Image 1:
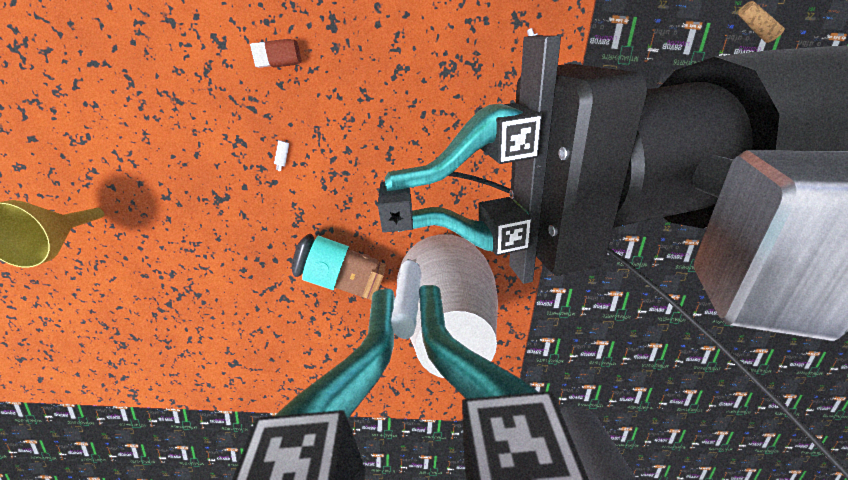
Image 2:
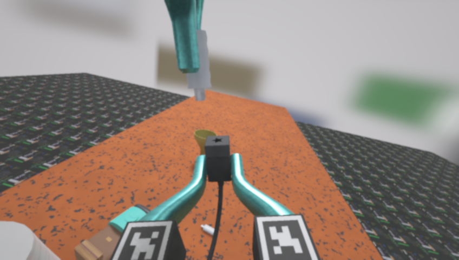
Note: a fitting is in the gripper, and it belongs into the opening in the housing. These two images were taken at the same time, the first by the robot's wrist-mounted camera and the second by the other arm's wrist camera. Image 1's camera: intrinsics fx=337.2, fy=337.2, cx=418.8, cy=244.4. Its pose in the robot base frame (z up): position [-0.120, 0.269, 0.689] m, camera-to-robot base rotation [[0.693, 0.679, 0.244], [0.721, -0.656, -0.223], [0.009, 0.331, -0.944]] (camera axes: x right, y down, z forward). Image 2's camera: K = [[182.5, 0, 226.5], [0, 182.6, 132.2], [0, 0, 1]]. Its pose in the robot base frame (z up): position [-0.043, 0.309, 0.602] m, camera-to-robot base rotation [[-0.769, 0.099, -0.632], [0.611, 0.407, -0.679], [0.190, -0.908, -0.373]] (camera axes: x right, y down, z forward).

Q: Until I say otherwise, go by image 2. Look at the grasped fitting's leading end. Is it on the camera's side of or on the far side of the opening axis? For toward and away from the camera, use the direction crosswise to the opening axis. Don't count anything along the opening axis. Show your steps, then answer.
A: Image 2: tip at (200,100), opening at (217,140)
Image 1: tip at (412,263), opening at (395,217)
Let g be the gap along the axis, d the offset away from image 2's camera, and s the offset to the right in image 2
s ≈ -6.5 mm
In image 2 it looks 19.1 mm out along the axis: 0.91 g + 0.43 d + 0.02 s = 19.1
In image 1 it looks 6.3 mm across the axis (right is positive): -0.96 d - 0.27 s = 6.3
Solving: g = 23.4 mm, d = -4.7 mm
Answer: camera's side

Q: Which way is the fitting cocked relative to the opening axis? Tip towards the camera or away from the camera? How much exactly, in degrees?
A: 7 degrees towards

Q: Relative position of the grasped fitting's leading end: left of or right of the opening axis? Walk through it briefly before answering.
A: Tip at (200,100), opening at (217,140)
Gap along the axis ≈ 23.4 mm
Pushed straight in, it lands at (205,145)
Its miss has a component of 12.3 px left
Scale that way ≈ 1.89 px/mm
Offset = 12.3 / 1.89 = 6.5 mm
Answer: left

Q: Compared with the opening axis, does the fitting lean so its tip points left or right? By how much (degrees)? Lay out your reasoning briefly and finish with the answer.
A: Tip at (200,100)
10 mm back along its center line: (198,78)
If it were straight, that would be at (198,78)
The difference has a component of 0.0 px right
At about 2.25 px/mm, that's 0.0 / 2.25 = 0.0 mm
Its rear end leans asin(0.0 / 10) = 0° that way
Answer: 0 degrees
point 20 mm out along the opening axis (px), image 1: (394,245)
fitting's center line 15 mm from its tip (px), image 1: (408,292)
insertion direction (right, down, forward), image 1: [-0.04, -0.54, 0.84]
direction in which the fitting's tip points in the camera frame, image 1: [0.07, -0.56, 0.82]
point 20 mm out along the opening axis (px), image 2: (214,104)
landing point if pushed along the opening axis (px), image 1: (410,229)
